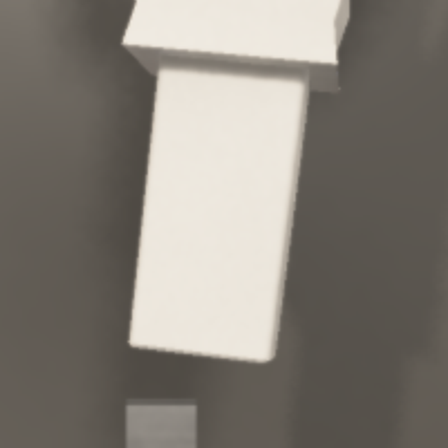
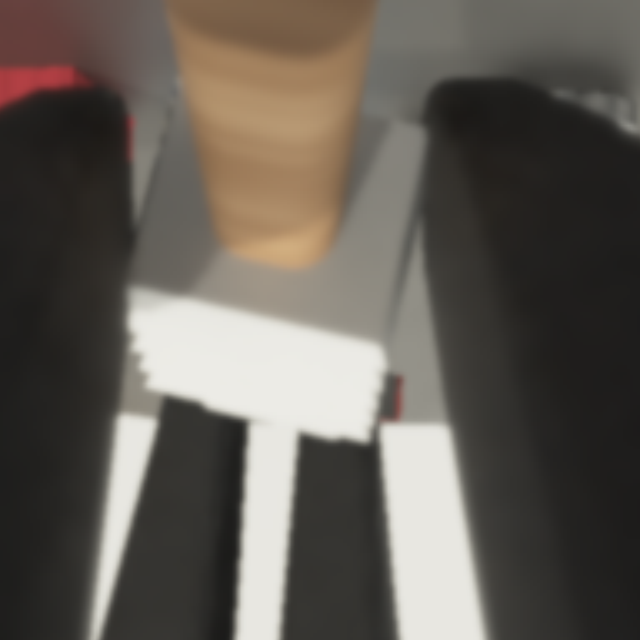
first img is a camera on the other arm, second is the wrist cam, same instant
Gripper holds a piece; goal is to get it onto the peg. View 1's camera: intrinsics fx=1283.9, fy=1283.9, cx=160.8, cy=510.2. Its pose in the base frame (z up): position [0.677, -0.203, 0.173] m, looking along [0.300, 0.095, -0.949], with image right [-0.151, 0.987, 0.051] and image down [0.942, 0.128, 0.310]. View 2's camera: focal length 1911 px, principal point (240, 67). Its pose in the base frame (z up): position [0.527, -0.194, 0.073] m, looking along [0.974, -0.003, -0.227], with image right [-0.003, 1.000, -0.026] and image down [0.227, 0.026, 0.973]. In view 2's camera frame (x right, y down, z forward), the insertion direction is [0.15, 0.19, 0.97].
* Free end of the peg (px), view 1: (161, 402)
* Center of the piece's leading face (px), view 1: (203, 353)
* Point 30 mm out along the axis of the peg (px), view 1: (161, 52)
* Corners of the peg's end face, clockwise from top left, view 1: (126, 399), (195, 399), (196, 405), (126, 405)
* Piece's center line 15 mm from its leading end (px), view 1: (223, 179)
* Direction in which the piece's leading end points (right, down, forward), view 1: [-0.11, 0.98, 0.18]
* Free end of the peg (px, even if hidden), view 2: (249, 360)
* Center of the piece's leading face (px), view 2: (281, 377)
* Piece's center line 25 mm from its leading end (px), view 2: (280, 312)
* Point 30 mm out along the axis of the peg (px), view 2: (191, 342)
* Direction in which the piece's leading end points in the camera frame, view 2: [0.02, 0.35, 0.94]
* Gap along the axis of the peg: 4.9 mm
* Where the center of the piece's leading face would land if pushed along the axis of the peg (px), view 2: (288, 379)
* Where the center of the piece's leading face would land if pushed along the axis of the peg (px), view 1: (202, 406)

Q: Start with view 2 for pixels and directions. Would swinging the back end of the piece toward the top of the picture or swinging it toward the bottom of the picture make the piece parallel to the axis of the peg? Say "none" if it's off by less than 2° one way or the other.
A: Down

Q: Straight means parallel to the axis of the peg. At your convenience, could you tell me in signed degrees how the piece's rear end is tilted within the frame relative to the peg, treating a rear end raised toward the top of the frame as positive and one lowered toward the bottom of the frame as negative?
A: +9°

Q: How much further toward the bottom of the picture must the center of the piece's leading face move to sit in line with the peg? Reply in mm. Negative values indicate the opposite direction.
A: -1.7

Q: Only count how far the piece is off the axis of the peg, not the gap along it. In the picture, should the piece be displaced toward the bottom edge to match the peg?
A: No

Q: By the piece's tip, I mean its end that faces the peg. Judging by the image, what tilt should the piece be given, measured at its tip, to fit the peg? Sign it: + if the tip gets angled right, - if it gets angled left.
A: 7°

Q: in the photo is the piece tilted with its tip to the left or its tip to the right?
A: left

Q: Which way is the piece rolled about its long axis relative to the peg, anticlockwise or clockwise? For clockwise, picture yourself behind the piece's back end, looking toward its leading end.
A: Clockwise

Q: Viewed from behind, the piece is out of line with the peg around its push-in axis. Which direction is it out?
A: Clockwise

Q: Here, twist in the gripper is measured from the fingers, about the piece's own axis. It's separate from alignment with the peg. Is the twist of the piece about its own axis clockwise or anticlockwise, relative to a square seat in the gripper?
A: Clockwise
